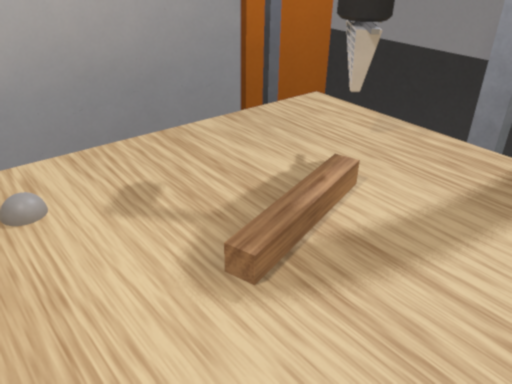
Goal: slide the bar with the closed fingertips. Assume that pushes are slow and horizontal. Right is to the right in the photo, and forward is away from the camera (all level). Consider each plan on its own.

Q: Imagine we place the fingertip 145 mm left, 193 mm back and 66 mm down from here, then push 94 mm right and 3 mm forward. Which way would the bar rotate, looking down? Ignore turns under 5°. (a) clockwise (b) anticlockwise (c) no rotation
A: b

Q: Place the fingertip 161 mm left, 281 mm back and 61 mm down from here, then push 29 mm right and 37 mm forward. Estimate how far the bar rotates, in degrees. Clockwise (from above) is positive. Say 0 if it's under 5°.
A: 0

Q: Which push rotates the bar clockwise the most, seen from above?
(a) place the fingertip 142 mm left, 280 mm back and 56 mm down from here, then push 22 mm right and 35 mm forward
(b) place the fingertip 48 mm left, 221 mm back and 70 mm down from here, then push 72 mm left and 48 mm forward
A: (b)

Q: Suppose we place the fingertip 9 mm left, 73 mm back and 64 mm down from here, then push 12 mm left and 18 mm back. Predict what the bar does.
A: It slides along with almost no turn.

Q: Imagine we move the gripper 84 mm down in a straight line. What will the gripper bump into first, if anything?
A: The table
